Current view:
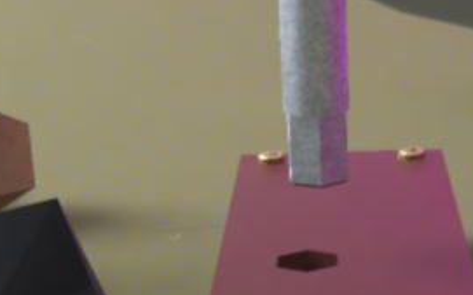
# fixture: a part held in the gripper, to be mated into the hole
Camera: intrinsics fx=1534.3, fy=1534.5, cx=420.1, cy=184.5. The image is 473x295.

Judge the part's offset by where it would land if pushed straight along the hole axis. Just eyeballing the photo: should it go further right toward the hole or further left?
It should go further left.
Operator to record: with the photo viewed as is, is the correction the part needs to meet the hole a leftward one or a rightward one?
Leftward
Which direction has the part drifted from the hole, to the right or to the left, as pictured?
It has drifted to the right.
